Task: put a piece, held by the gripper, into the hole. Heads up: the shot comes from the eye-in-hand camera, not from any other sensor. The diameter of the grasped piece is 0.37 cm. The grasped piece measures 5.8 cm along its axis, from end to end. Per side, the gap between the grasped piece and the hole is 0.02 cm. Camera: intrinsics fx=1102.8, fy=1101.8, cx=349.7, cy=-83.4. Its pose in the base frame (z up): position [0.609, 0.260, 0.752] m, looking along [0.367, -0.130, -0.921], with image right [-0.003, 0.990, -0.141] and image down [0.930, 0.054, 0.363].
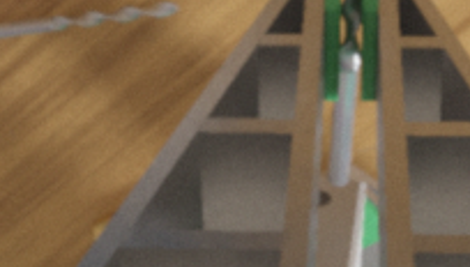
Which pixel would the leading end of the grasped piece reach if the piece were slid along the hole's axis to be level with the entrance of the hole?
(336,207)
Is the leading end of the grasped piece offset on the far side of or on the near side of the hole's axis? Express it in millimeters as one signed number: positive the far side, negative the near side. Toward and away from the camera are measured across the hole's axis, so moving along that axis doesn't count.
-2.2
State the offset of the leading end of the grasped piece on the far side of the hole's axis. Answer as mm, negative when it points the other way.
-2.2
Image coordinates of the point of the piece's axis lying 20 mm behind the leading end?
(345,93)
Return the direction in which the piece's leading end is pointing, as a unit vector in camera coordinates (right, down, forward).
[-0.06, 0.82, 0.56]
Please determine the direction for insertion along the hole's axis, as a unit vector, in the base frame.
[0.99, -0.06, -0.09]
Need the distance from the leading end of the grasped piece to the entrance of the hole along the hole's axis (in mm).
6.3
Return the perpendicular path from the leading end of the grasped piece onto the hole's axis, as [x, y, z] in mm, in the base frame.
[-0.4, -3.2, -1.8]
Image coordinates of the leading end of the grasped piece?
(338,179)
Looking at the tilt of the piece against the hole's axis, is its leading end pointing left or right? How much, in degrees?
1° left
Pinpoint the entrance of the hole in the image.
(320,198)
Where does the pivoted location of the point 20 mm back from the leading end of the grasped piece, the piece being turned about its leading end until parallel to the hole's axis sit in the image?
(343,83)
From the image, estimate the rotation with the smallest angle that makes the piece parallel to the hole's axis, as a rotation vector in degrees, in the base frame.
[0, -7, 2]
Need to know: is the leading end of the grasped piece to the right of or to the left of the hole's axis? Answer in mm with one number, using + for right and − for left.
2.9
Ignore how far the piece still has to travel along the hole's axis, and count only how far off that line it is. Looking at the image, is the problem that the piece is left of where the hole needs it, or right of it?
It's right of it.
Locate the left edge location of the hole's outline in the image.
(308,197)
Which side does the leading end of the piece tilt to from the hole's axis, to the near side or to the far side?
far side
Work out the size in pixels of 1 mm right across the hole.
5.7
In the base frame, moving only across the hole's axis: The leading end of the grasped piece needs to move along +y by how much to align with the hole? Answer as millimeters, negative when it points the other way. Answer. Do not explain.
-3.2
